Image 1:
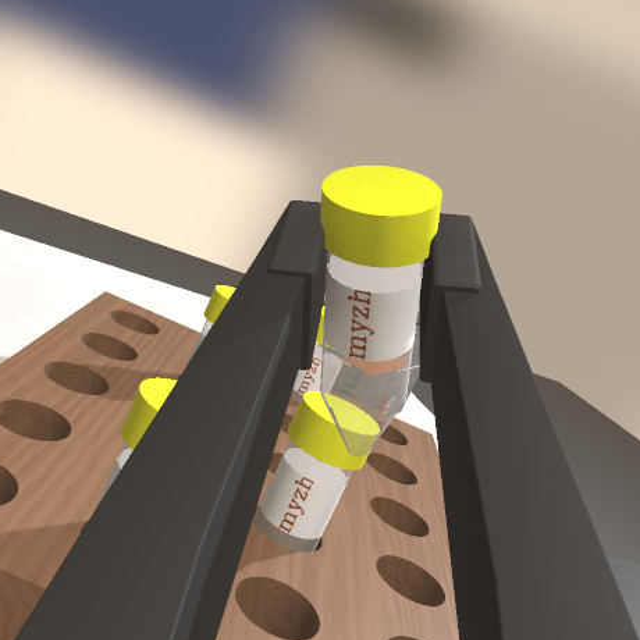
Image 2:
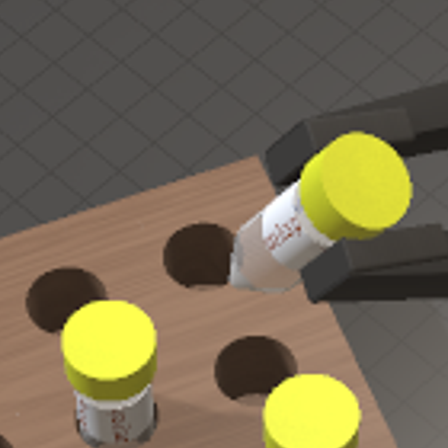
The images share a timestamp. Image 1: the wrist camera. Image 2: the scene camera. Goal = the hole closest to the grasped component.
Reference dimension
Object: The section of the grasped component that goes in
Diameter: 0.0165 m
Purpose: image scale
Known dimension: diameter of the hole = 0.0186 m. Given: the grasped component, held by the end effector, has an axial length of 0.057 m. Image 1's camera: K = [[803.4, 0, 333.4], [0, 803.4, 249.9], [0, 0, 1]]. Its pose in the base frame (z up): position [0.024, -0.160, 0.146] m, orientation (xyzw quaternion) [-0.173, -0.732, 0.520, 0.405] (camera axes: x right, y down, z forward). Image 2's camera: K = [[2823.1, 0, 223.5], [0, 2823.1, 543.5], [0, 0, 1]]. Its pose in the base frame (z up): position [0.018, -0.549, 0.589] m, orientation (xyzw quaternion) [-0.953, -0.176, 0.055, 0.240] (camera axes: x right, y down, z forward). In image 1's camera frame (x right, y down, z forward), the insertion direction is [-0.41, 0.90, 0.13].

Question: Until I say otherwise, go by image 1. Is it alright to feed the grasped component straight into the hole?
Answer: No. Swing the grasped component's tail end 15.2° right and 25.1° away from the camera, pivoting on its lower end. Shift the grasped component 0.8 mm left and 3.3 mm toward the camera. Then guide it straight in.

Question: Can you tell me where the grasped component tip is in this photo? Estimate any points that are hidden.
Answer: (358, 449)

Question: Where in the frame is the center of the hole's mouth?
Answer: (277, 607)

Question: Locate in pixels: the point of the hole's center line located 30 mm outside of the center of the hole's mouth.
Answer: (339, 478)

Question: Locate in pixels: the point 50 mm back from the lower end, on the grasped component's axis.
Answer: (378, 226)

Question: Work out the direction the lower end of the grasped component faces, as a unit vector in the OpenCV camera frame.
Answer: [-0.06, 0.87, 0.48]

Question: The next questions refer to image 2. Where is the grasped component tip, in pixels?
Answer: (238, 279)

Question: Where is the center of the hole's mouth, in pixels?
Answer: (255, 370)

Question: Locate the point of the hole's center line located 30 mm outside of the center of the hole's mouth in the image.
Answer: (254, 295)

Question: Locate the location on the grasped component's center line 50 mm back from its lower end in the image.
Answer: (349, 193)

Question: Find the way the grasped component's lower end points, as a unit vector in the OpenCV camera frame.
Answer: [-0.43, 0.26, 0.86]

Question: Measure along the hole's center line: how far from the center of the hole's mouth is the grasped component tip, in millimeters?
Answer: 35.8 mm

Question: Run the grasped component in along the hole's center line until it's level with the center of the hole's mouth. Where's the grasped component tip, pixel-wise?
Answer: (240, 369)

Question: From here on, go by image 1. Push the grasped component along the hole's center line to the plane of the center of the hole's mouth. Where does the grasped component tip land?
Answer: (285, 601)
